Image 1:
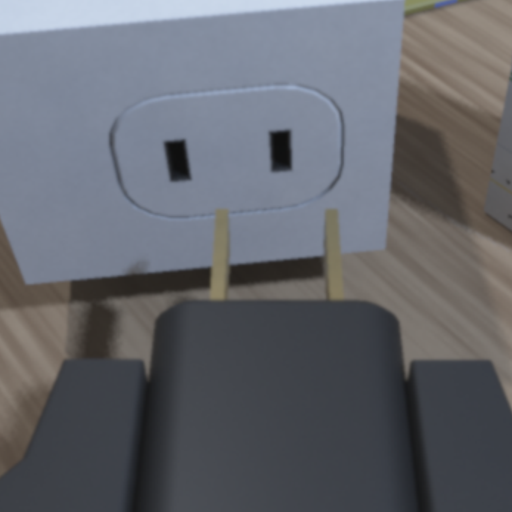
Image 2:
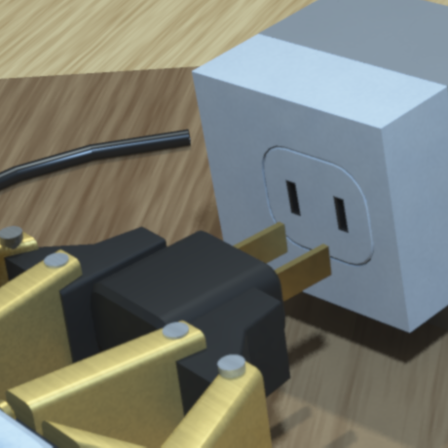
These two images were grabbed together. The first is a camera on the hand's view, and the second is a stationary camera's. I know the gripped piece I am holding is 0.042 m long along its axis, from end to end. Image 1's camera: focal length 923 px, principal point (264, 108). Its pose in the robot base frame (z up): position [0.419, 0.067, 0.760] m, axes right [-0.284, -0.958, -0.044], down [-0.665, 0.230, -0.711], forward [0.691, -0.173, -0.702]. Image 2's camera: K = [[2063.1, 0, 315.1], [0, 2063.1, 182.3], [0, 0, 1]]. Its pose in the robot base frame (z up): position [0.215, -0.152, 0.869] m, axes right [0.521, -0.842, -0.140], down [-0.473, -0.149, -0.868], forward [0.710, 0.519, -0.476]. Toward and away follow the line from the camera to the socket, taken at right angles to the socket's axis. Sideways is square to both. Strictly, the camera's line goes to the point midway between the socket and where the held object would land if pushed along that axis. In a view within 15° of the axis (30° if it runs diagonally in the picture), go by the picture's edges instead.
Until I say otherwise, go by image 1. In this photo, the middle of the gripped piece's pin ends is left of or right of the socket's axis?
right

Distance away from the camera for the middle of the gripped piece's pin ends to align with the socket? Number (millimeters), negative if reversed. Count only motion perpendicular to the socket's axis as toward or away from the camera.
-3.2

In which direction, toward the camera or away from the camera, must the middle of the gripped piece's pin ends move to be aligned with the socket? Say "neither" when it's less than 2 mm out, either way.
toward

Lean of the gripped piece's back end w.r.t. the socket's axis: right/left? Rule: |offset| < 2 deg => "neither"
left

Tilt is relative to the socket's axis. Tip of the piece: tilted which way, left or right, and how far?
5° to the right

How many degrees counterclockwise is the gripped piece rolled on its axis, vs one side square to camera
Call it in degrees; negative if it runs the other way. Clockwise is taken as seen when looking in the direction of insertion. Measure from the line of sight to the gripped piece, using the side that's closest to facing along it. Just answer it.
0

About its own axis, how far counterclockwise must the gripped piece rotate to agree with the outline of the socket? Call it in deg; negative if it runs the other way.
2

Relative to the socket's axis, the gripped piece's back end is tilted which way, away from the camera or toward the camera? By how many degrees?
2 deg toward

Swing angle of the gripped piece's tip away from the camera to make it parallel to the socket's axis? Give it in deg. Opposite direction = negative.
-2
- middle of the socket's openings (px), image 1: (229, 156)
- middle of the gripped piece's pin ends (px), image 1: (276, 223)
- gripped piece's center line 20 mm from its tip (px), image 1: (277, 375)
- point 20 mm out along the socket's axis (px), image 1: (240, 293)
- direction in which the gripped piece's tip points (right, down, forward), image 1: [0.01, -0.68, 0.73]
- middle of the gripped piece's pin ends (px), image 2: (306, 247)
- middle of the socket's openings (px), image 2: (316, 206)
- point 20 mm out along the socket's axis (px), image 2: (244, 253)
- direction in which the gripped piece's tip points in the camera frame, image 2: [0.75, -0.39, 0.54]
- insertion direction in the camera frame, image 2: [0.68, -0.43, 0.59]
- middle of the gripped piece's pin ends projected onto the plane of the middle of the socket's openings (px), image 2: (337, 226)
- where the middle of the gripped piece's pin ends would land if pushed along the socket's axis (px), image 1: (270, 169)

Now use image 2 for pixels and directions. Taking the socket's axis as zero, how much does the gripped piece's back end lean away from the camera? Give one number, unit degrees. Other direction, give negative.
3

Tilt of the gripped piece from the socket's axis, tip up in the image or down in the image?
down

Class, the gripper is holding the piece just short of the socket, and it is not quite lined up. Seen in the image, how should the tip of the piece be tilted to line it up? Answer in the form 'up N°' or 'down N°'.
up 5°
